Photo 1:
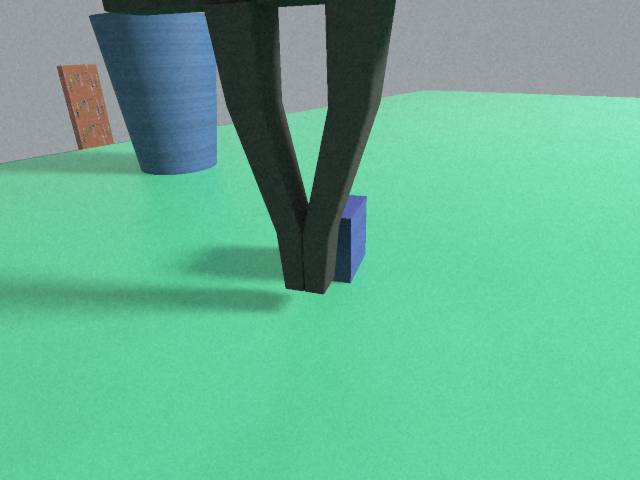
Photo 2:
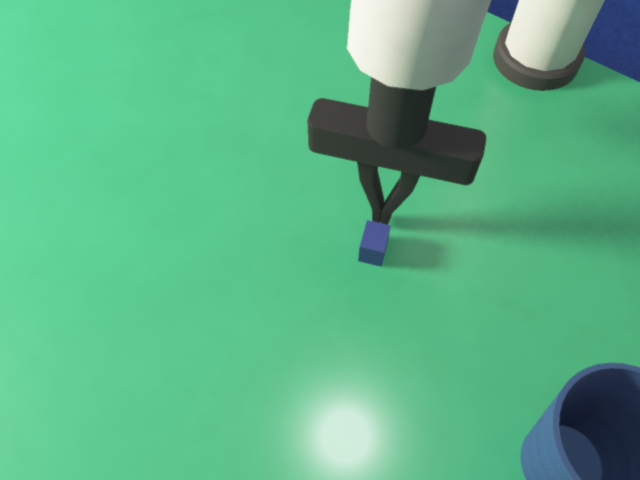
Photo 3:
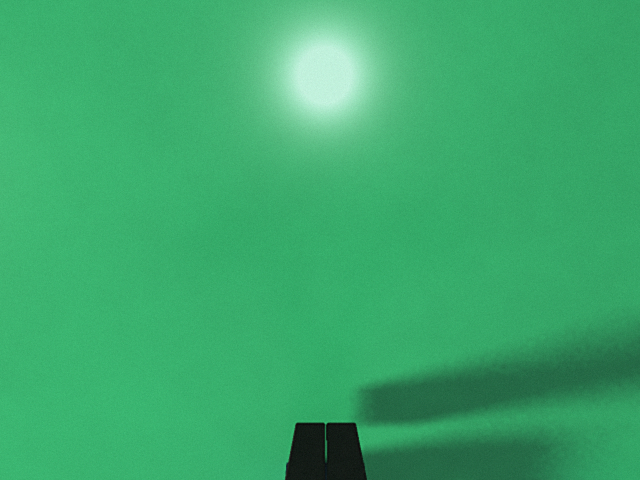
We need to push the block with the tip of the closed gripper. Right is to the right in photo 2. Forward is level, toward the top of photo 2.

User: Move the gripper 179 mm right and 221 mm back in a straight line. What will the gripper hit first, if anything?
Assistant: The block
